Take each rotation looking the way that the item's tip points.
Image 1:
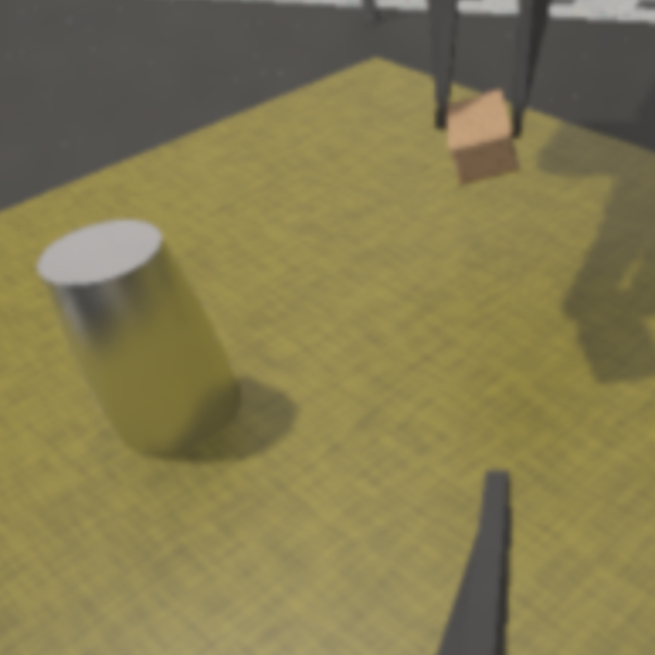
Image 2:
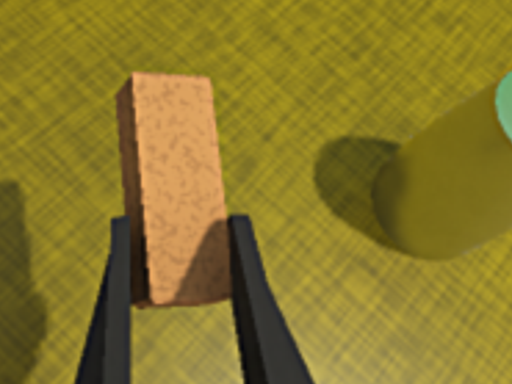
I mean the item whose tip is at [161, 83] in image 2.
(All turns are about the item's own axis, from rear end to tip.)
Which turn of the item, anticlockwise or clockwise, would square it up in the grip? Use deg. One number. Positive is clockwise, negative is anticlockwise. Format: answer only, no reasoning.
-20
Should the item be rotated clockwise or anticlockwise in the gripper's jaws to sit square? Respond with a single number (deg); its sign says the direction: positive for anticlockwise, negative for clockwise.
20
